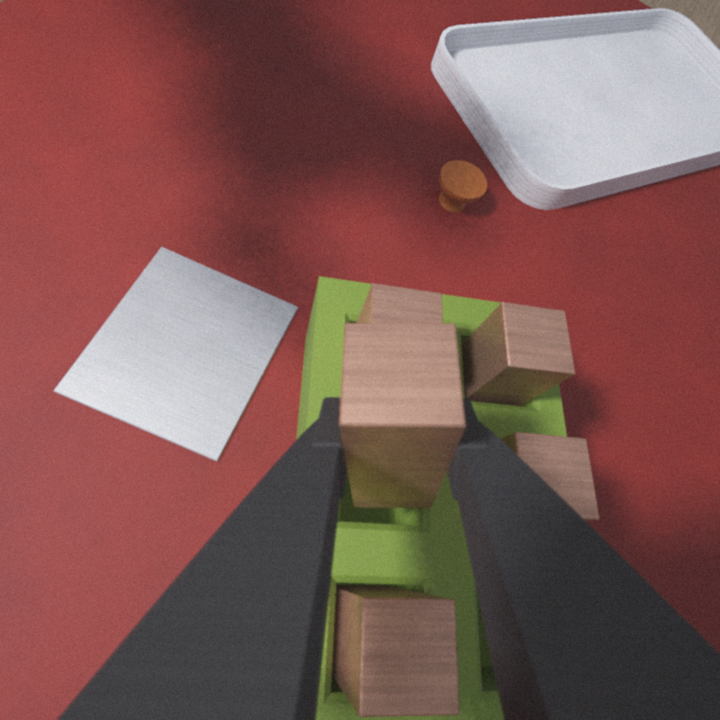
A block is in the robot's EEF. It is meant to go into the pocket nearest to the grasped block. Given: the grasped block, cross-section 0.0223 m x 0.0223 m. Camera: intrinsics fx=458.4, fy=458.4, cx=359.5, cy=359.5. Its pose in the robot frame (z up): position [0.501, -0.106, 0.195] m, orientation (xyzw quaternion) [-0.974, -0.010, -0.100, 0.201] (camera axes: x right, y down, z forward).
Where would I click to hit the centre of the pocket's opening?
[383, 479]
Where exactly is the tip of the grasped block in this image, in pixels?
[392, 470]
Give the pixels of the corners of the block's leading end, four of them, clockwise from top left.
[356, 435], [427, 436], [430, 508], [354, 507]
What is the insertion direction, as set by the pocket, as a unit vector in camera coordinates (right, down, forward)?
[-0.20, 0.39, 0.90]
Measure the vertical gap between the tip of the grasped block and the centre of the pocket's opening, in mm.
5.4
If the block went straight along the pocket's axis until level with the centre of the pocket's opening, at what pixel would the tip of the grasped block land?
[387, 473]
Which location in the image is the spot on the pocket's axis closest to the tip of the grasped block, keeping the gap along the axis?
[388, 476]
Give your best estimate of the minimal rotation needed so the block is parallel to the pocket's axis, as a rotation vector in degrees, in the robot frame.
[8, 13, 0]
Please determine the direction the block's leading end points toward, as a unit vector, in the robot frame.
[0.23, -0.13, -0.96]
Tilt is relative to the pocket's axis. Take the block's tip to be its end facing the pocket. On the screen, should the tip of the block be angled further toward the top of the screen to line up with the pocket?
Yes
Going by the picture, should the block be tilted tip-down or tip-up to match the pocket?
tip-up
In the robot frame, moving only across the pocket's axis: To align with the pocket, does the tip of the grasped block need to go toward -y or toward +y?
-y
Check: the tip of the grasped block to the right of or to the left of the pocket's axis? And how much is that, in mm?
1.2 mm right
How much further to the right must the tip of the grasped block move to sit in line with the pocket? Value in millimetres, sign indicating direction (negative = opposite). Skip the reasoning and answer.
-1.2
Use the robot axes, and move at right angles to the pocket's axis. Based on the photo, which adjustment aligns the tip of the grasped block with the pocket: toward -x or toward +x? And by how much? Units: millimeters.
1.2 mm -x
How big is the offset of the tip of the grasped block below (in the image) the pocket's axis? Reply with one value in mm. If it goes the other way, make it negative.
-1.7
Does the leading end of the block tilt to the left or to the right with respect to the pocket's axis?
Right
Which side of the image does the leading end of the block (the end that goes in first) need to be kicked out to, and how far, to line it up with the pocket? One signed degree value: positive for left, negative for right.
13°
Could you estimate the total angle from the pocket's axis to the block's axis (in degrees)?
15
